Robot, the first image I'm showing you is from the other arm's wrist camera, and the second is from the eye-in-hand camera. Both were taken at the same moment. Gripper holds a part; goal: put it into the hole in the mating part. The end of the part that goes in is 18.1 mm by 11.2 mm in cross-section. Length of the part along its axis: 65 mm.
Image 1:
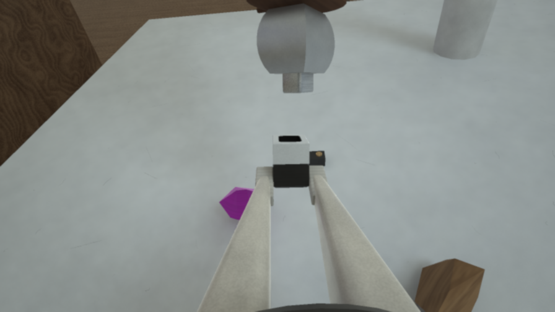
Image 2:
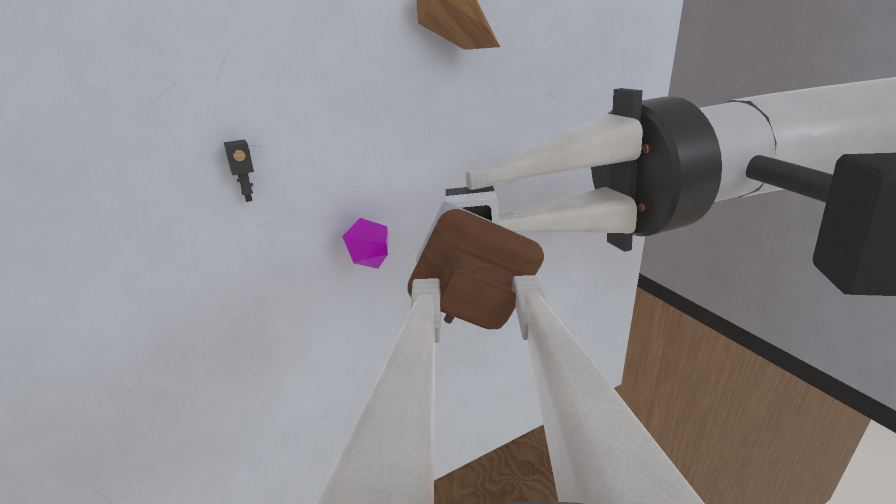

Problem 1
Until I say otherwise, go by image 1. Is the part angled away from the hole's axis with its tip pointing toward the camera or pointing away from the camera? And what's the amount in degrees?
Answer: 0 degrees

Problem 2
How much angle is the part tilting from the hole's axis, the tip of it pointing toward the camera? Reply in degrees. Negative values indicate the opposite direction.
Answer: 0

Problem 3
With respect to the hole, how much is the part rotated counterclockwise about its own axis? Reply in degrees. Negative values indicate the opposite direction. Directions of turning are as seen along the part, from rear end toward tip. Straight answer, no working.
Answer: -31

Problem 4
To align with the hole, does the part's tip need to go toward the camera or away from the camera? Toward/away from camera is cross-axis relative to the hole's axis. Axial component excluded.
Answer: toward

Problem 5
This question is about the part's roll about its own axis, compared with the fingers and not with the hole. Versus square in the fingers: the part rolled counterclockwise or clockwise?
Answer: clockwise

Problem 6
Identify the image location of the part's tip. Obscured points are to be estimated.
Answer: [298, 92]

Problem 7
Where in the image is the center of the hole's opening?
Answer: [289, 138]

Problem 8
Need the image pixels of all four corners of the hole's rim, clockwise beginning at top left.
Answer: [278, 135], [298, 135], [301, 141], [279, 142]

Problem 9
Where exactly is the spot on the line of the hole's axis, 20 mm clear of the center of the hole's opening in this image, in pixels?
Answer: [289, 101]

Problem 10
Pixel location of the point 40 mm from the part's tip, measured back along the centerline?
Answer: [297, 10]

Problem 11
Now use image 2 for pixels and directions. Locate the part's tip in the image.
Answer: [468, 227]

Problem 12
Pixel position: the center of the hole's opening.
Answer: [472, 217]

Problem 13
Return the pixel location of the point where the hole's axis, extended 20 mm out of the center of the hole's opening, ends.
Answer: [475, 233]

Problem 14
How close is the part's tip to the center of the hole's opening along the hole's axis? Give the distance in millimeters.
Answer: 24.3 mm

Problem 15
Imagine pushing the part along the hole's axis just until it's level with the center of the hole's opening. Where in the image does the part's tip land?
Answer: [465, 209]

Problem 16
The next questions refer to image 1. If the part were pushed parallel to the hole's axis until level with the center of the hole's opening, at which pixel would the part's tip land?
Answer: [298, 137]
